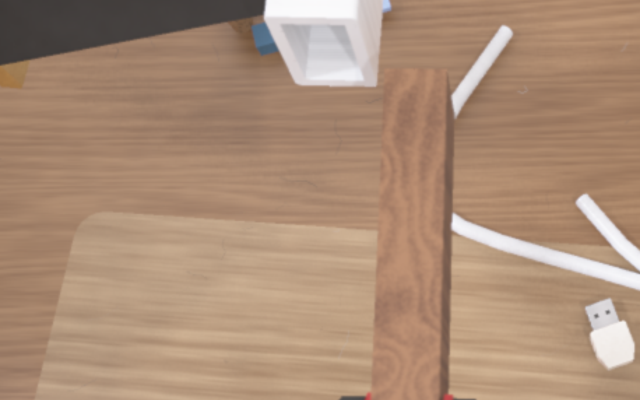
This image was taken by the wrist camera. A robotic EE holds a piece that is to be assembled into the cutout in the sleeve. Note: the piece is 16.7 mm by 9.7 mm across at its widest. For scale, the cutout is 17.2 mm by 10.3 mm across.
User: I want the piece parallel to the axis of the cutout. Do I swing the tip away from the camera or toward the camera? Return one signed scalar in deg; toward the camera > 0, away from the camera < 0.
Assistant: -3
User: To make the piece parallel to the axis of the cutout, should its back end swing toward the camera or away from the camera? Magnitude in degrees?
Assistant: toward, 3 degrees
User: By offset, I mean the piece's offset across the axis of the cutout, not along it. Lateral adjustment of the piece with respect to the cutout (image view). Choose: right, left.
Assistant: Left
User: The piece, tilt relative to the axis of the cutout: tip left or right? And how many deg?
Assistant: left, 2 degrees
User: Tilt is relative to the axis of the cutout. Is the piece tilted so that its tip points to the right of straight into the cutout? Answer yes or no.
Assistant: no
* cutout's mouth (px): (324, 53)
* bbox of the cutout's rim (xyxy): [279, 23, 363, 80]
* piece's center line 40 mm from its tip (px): (414, 332)
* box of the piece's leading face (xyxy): [384, 68, 454, 113]
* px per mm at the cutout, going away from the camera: 3.1
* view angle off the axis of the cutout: 60 degrees
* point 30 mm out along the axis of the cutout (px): (307, 223)
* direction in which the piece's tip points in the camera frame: [0.00, -0.97, 0.23]
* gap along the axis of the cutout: 6.4 mm
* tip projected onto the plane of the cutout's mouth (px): (423, 58)
